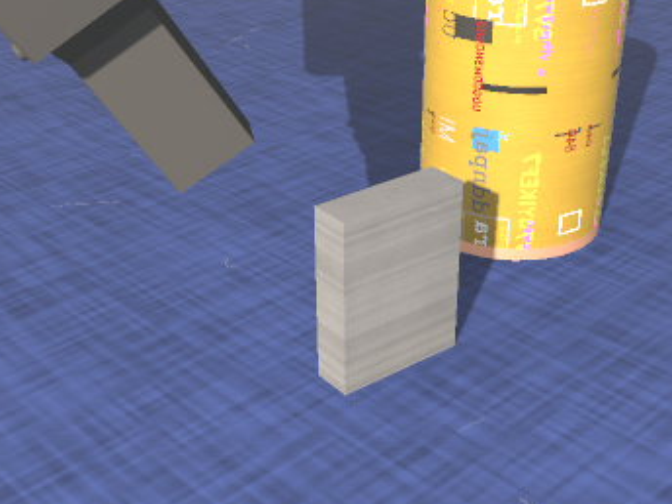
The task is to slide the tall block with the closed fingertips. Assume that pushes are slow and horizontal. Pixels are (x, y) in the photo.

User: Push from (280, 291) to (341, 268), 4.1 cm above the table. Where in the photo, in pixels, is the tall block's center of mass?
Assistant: (389, 280)

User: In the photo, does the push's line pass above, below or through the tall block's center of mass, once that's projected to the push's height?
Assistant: Through it

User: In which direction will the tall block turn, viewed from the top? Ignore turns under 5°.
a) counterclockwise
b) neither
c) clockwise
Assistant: b
